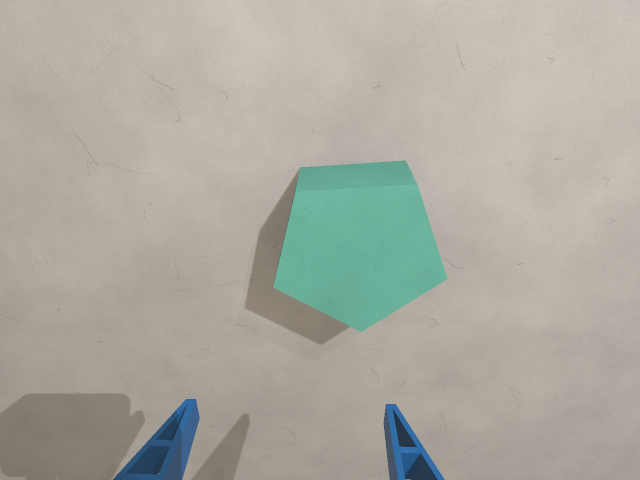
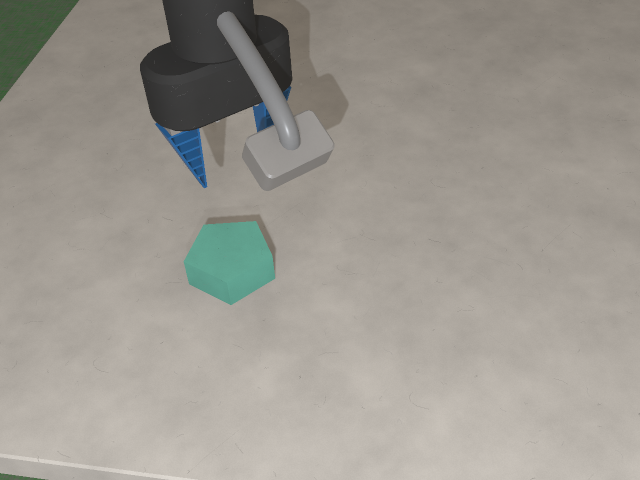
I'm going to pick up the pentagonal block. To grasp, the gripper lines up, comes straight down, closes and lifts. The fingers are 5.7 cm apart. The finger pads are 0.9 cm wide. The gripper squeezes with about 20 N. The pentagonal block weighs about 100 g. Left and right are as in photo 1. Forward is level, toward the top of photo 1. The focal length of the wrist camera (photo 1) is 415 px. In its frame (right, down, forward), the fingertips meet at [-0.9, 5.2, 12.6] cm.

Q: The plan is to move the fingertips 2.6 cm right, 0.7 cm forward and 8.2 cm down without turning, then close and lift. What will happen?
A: A finger hits the pentagonal block on the way in.

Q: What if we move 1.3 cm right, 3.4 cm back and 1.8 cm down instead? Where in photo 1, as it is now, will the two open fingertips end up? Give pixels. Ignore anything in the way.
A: [256, 428] and [406, 432]

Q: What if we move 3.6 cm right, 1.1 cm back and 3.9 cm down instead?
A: [319, 348] and [463, 352]

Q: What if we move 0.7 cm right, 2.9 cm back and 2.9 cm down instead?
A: [246, 397] and [388, 401]

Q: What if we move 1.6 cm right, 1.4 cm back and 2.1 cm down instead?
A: [262, 387] and [418, 391]

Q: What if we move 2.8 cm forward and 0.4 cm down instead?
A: [187, 329] and [390, 333]

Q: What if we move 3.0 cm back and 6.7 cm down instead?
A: [245, 334] and [364, 337]

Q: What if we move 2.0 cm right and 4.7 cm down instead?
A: [279, 311] and [420, 314]
